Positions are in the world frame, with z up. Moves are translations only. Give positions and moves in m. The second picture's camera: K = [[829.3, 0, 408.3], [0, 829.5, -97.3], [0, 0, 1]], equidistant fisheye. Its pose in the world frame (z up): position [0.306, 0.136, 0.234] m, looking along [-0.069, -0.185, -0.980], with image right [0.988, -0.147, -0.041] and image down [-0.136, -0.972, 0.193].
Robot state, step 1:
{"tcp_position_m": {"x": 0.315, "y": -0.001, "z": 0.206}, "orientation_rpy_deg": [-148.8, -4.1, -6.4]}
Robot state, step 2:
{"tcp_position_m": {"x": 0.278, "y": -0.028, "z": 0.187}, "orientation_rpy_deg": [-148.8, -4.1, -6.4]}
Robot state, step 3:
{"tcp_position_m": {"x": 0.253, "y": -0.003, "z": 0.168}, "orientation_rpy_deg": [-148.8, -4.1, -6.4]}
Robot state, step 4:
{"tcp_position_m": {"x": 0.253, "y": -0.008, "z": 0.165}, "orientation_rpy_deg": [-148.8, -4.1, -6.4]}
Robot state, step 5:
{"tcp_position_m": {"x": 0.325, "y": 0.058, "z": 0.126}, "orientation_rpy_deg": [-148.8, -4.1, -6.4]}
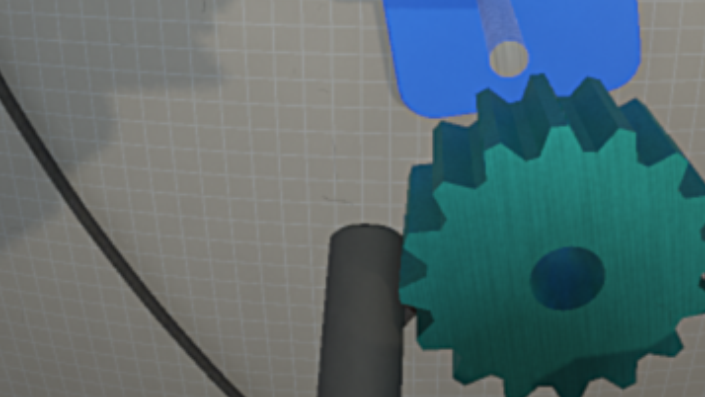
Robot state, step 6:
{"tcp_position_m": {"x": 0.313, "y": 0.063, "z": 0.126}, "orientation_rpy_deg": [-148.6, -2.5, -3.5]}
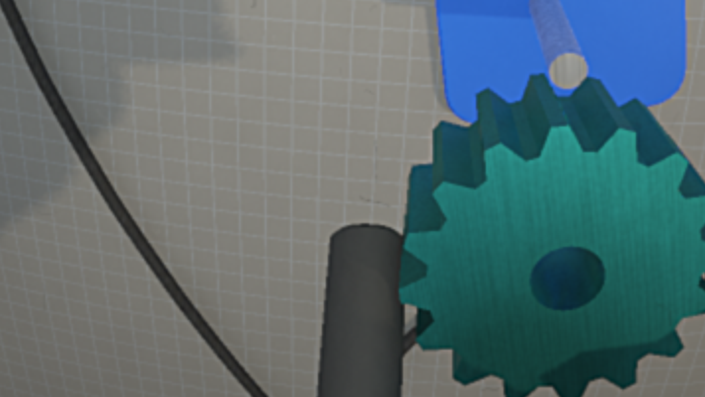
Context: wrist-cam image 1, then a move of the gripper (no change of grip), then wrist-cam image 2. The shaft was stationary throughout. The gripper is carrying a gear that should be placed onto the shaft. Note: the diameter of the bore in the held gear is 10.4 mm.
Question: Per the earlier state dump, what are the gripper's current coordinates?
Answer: {"x": 0.313, "y": 0.063, "z": 0.126}
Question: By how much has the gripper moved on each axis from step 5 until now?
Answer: {"x": -0.012, "y": 0.005, "z": 0.000}
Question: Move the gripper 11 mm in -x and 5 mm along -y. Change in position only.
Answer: {"x": -0.011, "y": -0.005, "z": 0.000}
